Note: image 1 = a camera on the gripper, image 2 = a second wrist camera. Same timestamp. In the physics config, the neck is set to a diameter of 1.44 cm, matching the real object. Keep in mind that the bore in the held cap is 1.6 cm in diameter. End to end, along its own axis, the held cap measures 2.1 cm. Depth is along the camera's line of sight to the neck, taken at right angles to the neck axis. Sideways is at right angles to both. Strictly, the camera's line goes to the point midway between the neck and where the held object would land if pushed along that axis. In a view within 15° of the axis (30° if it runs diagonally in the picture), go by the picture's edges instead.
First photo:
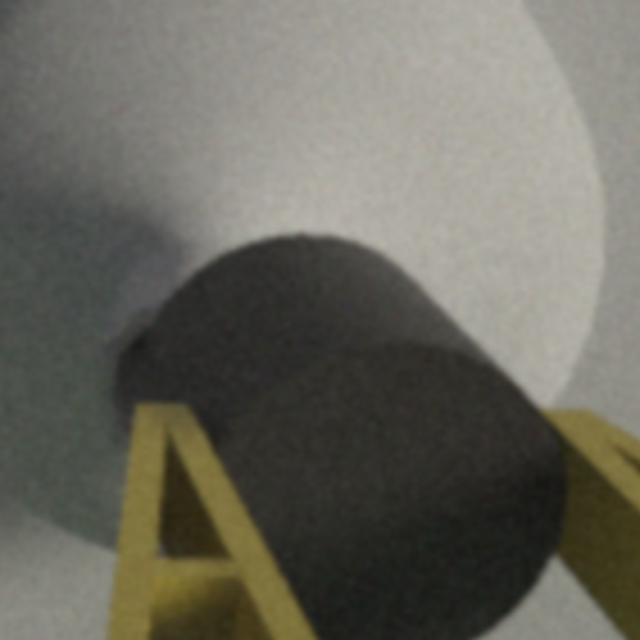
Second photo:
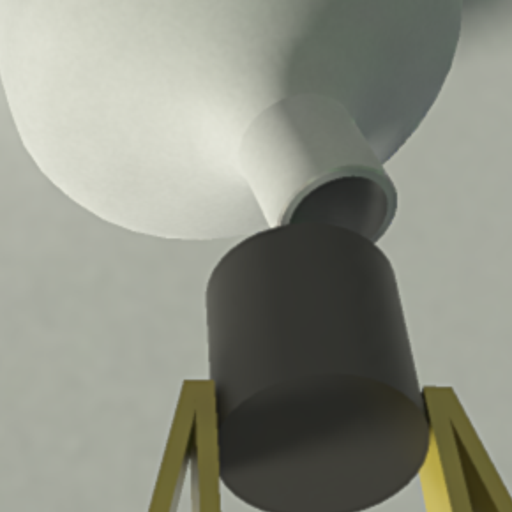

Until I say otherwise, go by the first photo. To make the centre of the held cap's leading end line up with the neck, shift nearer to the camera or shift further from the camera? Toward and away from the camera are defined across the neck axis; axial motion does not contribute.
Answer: Further
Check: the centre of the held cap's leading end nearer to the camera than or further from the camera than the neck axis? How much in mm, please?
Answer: Nearer, 4 mm
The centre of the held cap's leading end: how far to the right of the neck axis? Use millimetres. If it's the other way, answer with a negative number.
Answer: 6
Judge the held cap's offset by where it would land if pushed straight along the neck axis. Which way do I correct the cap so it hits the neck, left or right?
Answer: left
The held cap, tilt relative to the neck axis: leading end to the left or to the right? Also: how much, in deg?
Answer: Left, 14°
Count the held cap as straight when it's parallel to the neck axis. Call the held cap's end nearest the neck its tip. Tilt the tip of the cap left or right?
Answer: Right
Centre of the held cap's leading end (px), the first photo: (290, 377)
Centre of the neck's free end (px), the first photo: (196, 392)
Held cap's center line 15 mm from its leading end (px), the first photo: (353, 469)
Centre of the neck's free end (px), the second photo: (338, 218)
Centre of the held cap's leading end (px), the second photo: (301, 293)
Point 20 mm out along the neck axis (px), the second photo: (410, 347)
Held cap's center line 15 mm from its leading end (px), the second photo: (315, 400)
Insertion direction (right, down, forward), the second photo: [-0.30, -0.54, 0.79]
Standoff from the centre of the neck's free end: 6 mm
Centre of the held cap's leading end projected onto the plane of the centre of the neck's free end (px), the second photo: (281, 254)
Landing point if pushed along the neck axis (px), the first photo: (291, 345)
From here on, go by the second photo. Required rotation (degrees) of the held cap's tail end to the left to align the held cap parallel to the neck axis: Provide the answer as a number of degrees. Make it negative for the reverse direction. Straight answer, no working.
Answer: -13
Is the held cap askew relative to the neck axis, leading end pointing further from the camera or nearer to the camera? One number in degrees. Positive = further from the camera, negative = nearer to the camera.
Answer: 6
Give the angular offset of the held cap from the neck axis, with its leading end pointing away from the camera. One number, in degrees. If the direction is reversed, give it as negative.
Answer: 6
